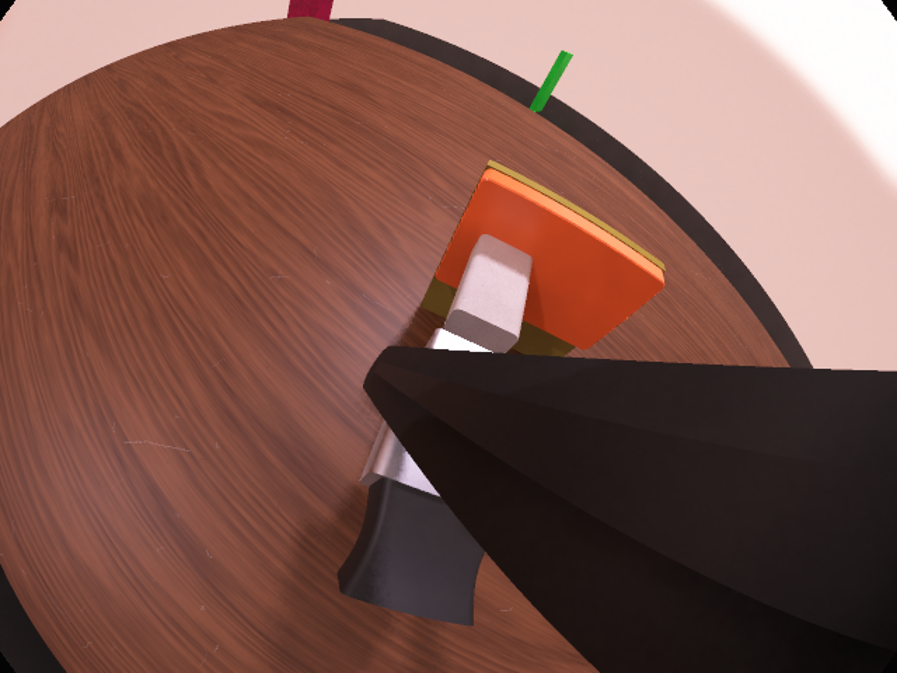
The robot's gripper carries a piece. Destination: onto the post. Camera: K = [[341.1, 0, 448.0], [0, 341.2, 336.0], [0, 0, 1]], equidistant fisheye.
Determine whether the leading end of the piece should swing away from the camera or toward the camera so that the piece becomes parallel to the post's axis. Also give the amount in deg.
0.0°

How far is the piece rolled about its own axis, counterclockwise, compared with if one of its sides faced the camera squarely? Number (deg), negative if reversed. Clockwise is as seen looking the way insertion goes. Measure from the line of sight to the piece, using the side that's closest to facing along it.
-14.7

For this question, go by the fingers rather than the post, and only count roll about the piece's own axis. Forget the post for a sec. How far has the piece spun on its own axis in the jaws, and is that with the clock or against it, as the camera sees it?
17.1 degrees against the clock

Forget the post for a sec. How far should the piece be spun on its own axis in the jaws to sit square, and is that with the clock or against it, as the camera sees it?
17.1 degrees with the clock

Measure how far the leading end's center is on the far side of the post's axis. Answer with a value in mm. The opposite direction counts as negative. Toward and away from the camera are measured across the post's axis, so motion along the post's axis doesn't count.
-1.6

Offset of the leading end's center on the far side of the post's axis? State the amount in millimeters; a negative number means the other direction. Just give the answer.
-1.6

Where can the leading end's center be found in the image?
(472, 364)

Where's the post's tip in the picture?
(480, 333)

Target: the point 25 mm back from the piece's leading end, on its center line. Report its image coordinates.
(451, 435)

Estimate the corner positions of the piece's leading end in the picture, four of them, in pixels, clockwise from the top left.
(437, 326), (532, 369), (500, 394), (418, 358)

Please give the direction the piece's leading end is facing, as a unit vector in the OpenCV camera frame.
[0.28, -0.77, 0.57]

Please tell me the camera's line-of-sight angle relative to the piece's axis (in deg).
58.5

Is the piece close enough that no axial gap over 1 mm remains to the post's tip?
No

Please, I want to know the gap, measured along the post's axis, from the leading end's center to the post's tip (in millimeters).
13.8

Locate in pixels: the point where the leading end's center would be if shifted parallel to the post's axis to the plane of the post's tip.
(481, 331)
